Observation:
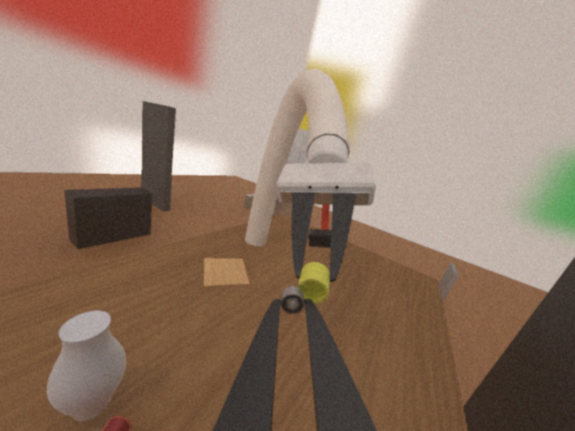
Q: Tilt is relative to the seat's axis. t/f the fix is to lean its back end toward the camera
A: false
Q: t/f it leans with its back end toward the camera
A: true
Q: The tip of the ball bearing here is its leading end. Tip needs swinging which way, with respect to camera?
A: Toward the camera.
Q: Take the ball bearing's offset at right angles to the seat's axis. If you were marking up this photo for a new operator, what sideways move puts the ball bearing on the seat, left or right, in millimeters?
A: Right, 15.0 mm
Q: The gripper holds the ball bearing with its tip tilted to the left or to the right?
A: The tip is tilted to the left.
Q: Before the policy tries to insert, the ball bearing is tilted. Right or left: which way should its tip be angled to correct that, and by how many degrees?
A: Right, 10.2 degrees
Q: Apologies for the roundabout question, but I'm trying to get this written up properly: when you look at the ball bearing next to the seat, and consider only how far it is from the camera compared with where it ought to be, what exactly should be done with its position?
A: Move it closer to the camera
